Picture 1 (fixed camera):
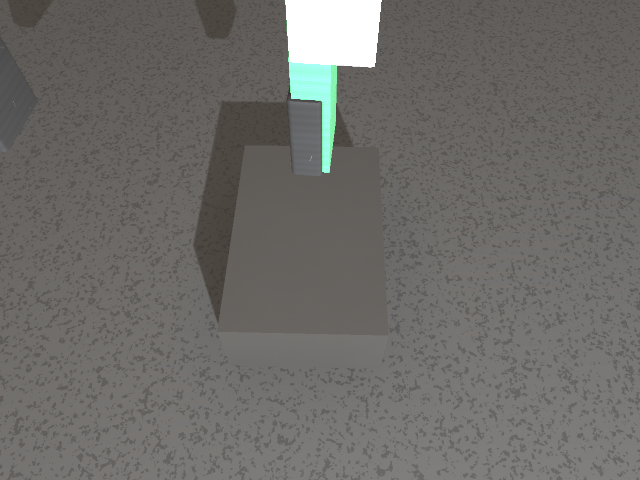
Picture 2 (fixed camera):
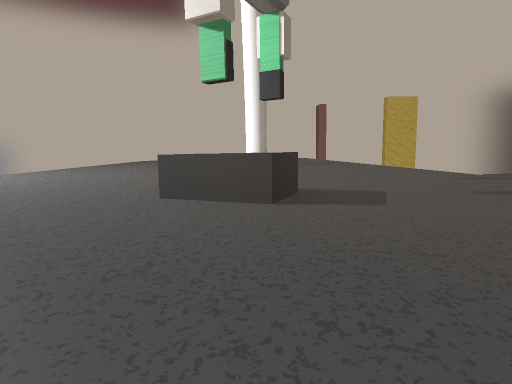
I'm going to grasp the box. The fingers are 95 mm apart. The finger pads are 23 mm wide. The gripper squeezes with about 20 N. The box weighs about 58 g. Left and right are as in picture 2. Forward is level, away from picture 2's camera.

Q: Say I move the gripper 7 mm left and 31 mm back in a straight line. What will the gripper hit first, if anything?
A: Nothing
